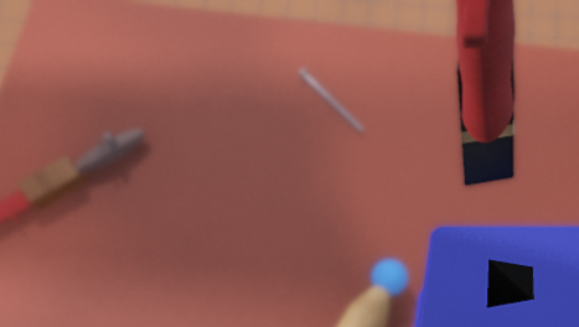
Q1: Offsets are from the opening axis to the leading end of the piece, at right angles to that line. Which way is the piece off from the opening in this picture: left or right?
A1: left
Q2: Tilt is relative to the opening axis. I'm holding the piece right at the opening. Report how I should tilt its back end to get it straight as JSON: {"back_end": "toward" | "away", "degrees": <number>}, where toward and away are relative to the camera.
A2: {"back_end": "away", "degrees": 7.8}
